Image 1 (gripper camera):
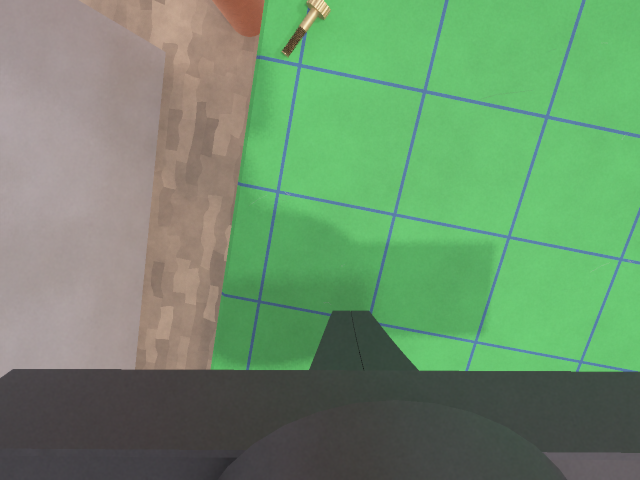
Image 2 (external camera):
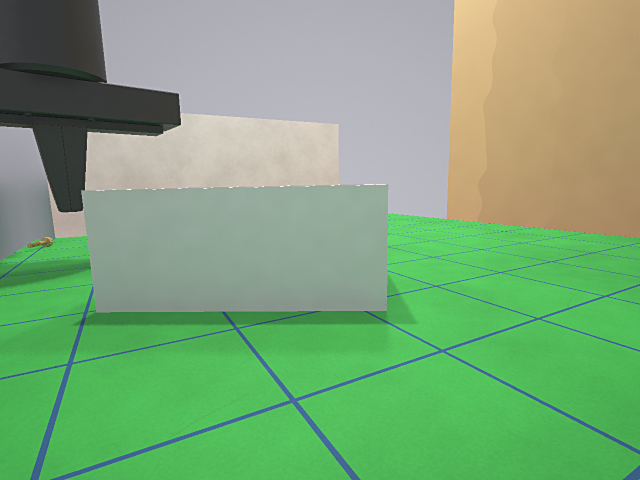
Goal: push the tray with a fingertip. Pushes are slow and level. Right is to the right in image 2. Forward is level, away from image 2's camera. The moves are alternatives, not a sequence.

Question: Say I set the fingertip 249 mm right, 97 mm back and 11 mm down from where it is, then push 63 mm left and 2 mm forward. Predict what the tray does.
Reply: It slides, and turns clockwise by about 10° (seen from above).

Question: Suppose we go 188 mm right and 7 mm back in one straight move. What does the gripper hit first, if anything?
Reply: Nothing

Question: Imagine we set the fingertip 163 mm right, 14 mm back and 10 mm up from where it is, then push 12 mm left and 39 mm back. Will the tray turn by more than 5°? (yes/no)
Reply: no

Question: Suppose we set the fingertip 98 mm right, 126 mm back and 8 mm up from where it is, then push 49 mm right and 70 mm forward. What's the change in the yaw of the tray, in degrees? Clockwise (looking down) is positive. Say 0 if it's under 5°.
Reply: 18

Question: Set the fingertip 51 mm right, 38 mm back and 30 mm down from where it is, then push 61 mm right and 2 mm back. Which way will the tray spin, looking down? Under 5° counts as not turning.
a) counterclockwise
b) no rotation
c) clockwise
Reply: c

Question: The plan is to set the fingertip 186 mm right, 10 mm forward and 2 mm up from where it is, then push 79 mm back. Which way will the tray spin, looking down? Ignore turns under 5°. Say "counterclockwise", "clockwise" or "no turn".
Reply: clockwise
